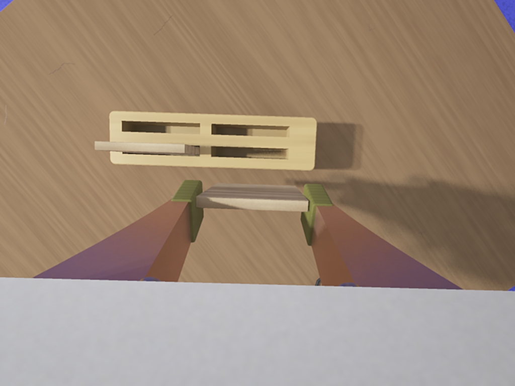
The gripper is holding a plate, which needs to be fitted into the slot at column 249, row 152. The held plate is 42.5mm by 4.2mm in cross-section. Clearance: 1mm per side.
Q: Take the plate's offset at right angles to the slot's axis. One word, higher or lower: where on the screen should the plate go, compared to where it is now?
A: higher

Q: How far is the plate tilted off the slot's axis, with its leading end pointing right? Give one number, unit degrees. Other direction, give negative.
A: 1

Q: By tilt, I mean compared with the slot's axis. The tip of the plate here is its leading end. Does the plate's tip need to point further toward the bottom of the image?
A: Yes

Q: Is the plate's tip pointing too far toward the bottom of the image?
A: No

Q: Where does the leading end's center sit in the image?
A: [256, 188]

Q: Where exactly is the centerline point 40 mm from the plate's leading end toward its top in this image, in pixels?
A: [252, 200]

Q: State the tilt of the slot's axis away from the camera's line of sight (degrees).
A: 2 degrees

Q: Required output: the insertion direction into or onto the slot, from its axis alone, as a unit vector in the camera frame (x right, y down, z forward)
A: [0.00, -0.11, 0.99]

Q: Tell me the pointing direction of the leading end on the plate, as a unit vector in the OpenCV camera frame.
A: [0.03, -0.14, 0.99]

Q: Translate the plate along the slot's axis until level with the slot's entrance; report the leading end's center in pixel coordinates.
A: [256, 186]
